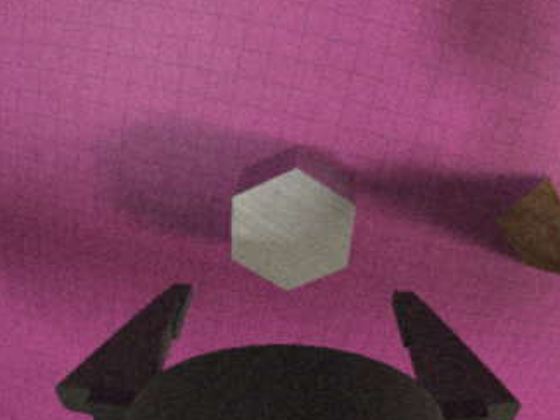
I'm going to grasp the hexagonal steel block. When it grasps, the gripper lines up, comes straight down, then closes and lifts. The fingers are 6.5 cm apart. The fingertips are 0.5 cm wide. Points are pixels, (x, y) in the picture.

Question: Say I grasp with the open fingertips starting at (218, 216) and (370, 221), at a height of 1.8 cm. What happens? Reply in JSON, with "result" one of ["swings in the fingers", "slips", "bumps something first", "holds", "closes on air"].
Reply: {"result": "holds"}
